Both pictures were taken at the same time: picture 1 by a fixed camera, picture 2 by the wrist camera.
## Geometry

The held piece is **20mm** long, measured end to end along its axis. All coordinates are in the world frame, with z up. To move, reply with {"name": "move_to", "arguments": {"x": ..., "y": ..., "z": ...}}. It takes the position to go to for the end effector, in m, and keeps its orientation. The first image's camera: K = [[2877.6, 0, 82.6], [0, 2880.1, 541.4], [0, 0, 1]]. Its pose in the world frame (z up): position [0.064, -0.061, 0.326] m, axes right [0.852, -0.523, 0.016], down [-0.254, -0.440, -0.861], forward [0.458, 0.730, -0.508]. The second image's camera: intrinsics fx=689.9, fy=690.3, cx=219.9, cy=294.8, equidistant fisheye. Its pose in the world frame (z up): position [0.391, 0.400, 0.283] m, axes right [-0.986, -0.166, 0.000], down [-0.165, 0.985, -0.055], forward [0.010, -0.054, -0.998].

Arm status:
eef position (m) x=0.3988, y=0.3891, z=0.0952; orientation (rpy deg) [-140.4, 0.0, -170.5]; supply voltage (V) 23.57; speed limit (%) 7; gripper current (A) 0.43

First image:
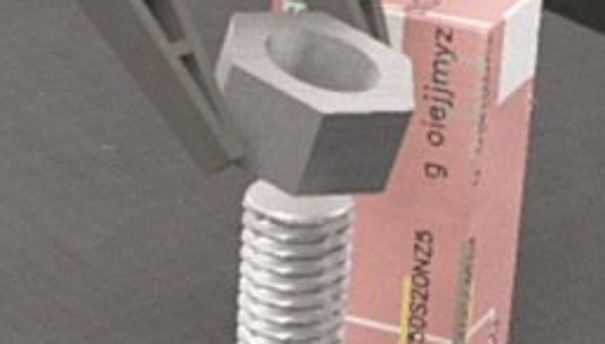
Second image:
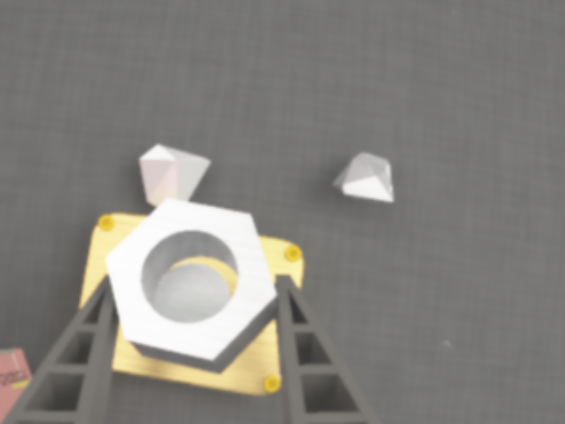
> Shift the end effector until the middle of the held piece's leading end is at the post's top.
{"name": "move_to", "arguments": {"x": 0.4014, "y": 0.3896, "z": 0.0832}}

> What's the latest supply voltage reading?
23.57 V

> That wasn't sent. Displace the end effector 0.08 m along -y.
{"name": "move_to", "arguments": {"x": 0.3988, "y": 0.3091, "z": 0.0952}}
